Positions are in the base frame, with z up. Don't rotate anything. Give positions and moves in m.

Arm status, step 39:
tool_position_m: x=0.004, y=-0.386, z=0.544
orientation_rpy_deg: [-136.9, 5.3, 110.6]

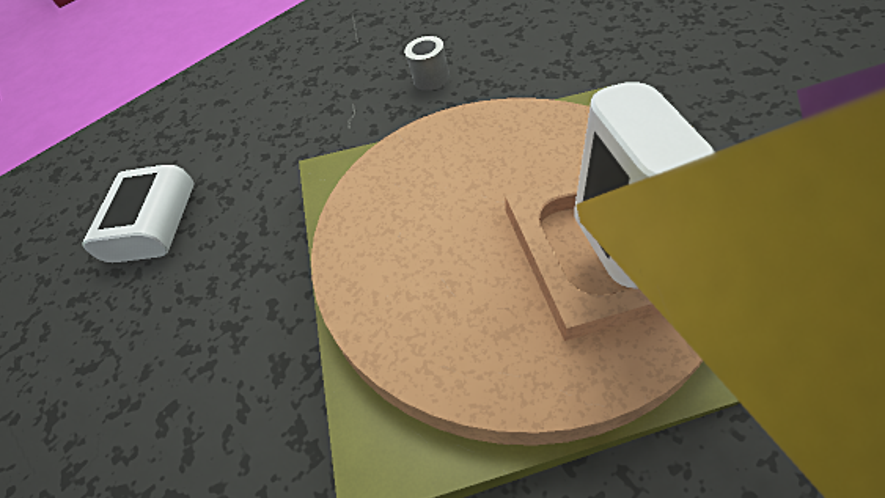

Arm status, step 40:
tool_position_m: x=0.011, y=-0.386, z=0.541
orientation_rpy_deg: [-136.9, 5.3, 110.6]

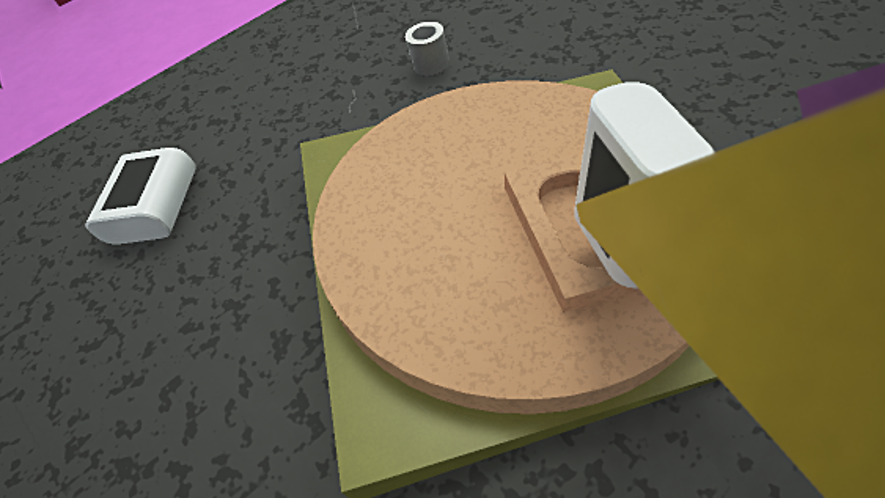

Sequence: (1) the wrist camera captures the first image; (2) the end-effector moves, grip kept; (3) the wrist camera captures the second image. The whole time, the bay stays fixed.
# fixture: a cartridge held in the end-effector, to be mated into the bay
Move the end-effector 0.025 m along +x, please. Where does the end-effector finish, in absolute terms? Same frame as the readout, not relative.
x=0.036, y=-0.386, z=0.541

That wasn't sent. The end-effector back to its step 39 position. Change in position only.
x=-0.007, y=0.000, z=0.003
